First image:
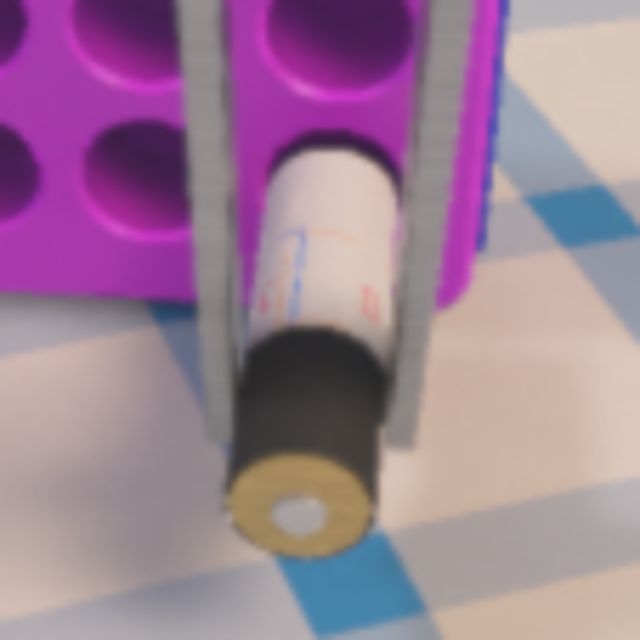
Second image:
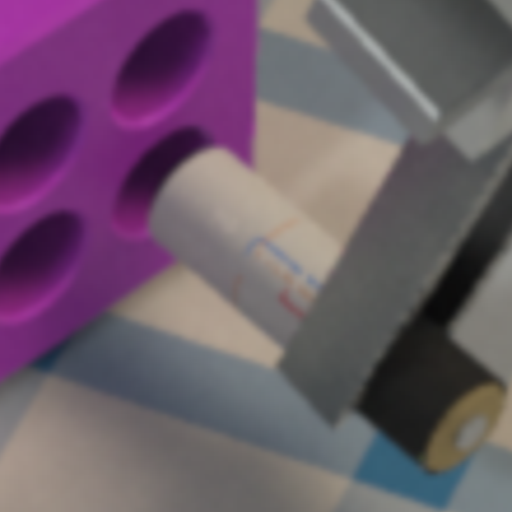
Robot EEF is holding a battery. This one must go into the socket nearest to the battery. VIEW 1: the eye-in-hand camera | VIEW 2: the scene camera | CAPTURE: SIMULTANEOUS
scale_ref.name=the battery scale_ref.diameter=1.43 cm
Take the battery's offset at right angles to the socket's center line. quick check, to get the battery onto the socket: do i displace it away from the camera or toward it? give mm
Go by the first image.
away from the camera, 2.0 mm
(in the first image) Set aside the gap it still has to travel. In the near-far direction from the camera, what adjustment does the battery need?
Move it farther from the camera.
